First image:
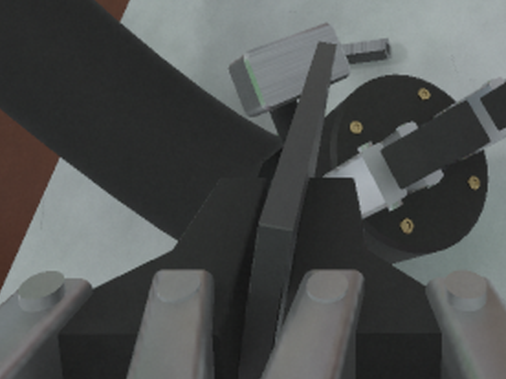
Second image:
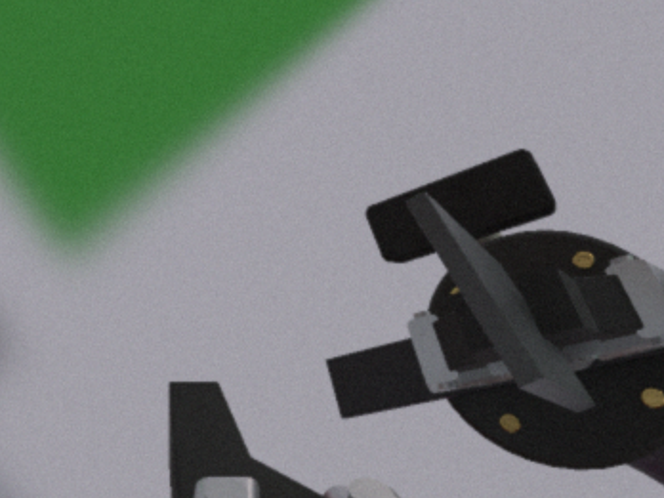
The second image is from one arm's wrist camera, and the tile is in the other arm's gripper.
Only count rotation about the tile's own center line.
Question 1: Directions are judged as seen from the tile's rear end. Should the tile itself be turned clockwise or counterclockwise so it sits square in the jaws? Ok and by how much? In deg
10° counterclockwise
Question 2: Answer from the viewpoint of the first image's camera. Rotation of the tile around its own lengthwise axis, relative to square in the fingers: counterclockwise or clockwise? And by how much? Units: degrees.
10° clockwise
